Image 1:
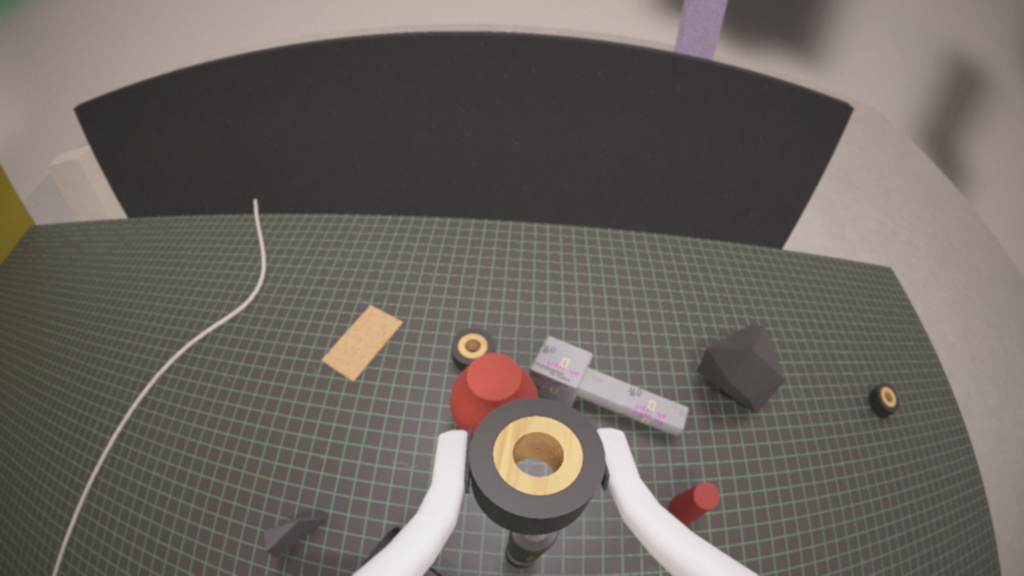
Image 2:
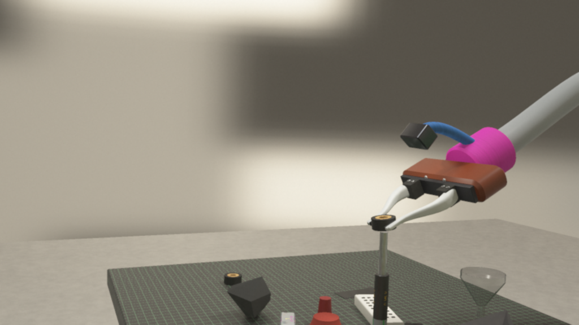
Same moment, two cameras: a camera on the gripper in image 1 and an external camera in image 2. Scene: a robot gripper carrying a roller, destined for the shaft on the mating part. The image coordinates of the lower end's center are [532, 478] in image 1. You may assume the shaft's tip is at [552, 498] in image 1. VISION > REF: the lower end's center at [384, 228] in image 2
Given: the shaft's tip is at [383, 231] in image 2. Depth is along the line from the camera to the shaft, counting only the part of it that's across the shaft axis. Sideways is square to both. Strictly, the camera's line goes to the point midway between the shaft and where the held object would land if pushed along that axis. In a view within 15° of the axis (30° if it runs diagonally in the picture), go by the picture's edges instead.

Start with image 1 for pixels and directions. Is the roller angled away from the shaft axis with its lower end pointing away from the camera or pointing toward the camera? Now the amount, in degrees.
7° toward

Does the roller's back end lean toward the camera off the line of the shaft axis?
No

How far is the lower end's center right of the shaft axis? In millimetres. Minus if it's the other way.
-6.5

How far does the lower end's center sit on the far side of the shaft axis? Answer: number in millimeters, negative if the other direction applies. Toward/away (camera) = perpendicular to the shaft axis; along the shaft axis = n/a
+1.5
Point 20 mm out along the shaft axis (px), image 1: [563, 477]
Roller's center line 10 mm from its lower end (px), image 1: [536, 461]
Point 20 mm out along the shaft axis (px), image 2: [384, 215]
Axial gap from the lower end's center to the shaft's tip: 5.5 mm
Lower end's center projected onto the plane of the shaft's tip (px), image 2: [384, 232]
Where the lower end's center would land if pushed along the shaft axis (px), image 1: [530, 484]

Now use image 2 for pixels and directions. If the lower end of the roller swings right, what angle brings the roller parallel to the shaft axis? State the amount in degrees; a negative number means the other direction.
-7

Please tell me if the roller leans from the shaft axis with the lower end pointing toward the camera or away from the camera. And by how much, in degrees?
3° away

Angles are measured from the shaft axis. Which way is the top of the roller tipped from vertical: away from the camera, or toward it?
toward
